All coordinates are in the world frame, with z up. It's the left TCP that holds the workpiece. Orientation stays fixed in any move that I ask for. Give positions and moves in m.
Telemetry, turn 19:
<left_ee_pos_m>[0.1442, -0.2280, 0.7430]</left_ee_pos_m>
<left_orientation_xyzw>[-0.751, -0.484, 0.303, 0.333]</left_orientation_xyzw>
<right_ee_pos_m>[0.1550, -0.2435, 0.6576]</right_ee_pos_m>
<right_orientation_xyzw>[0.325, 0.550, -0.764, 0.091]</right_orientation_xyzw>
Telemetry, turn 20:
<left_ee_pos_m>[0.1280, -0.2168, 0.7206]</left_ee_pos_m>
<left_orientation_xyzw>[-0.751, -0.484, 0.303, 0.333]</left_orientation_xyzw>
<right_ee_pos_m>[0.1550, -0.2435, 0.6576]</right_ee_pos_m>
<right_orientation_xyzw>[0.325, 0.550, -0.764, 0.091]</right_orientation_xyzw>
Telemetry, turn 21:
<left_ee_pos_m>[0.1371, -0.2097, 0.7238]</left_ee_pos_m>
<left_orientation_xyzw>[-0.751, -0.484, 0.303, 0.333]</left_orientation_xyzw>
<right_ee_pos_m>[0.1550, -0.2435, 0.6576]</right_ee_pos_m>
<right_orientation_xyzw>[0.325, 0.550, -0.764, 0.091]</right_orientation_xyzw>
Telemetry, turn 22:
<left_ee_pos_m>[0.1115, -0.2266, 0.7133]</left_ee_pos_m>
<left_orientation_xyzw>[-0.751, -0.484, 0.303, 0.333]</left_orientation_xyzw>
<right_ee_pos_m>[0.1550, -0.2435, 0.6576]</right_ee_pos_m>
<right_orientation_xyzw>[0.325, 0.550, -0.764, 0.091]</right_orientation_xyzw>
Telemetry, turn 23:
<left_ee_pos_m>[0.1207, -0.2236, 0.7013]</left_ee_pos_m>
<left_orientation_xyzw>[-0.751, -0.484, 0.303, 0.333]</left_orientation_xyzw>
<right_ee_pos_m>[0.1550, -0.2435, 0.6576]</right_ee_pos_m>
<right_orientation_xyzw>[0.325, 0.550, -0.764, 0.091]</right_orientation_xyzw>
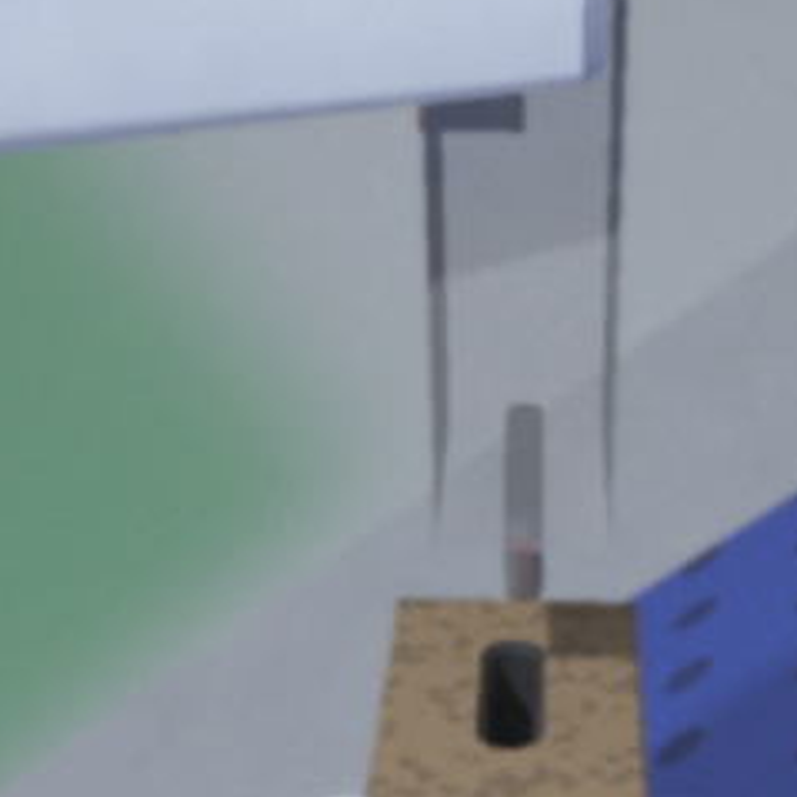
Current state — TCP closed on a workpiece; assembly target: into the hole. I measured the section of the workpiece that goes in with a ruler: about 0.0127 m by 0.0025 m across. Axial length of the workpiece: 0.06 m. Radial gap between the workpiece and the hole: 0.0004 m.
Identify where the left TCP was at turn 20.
[0.1280, -0.2168, 0.7206]
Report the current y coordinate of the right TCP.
-0.2435
